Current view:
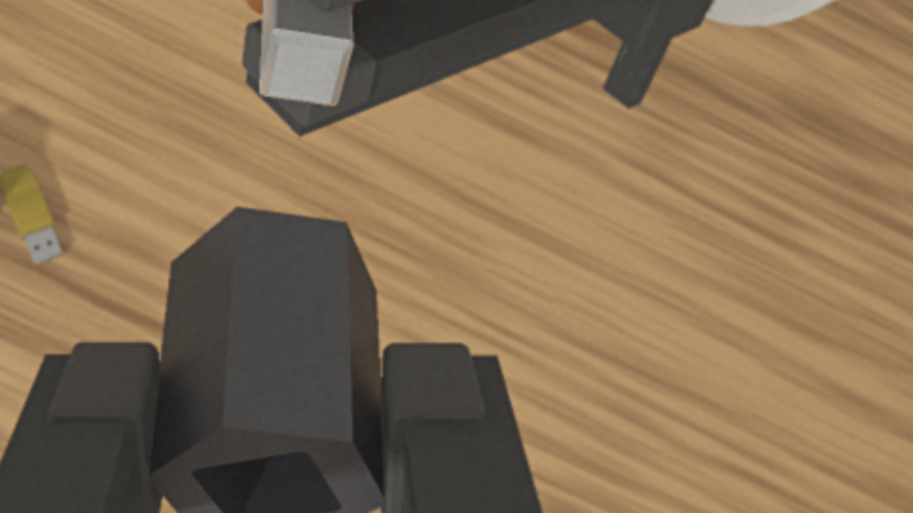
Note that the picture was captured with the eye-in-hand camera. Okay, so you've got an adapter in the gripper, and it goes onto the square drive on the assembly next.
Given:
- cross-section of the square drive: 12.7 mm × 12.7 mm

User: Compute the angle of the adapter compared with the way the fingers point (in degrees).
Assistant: 22°
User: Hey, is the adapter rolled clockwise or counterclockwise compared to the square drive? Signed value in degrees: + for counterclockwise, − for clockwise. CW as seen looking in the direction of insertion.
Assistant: 30
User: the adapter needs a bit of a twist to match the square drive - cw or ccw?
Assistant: cw
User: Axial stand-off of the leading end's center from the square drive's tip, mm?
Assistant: 43.5 mm
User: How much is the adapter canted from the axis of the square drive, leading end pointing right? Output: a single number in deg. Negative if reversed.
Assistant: 0
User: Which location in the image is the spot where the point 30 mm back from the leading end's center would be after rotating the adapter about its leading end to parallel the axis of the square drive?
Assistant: [270, 477]
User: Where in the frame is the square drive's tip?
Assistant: [305, 74]
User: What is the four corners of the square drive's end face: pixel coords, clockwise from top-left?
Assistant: [277, 40], [346, 50], [332, 106], [266, 96]
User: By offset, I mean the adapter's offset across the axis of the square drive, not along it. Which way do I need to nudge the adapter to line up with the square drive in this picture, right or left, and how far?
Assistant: Right, 4.0 mm
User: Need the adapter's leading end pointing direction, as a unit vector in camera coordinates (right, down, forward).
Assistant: [0.02, -0.76, 0.65]
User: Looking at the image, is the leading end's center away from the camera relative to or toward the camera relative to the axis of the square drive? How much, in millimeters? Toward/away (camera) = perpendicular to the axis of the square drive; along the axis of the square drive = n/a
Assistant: Toward, 0.9 mm
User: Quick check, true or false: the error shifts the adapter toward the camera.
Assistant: True
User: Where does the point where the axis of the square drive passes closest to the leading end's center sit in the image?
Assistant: [306, 279]
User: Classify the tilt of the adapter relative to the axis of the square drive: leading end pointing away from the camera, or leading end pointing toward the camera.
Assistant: Toward
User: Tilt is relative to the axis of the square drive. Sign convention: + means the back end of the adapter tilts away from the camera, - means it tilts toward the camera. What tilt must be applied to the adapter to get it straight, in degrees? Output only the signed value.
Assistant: -3
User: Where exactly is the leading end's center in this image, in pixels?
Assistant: [275, 274]
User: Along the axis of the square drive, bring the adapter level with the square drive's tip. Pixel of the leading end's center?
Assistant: [279, 68]
